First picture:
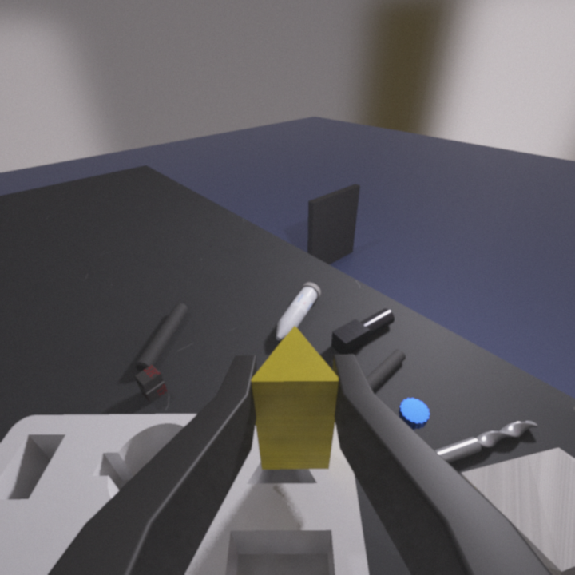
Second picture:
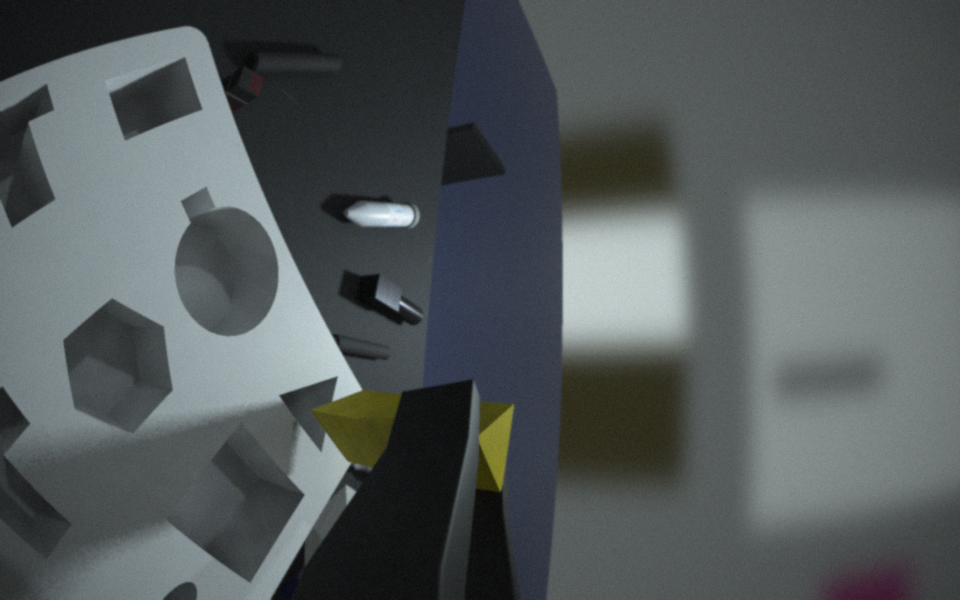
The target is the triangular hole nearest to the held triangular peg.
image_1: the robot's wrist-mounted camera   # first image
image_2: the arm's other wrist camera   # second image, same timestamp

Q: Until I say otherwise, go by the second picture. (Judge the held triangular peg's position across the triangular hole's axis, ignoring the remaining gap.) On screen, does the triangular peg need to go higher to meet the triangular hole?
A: Yes
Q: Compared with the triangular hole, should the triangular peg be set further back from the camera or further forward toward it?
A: Further forward
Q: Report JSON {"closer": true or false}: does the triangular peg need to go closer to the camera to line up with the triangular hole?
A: {"closer": true}
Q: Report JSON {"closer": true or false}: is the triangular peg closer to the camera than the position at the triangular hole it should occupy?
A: {"closer": false}
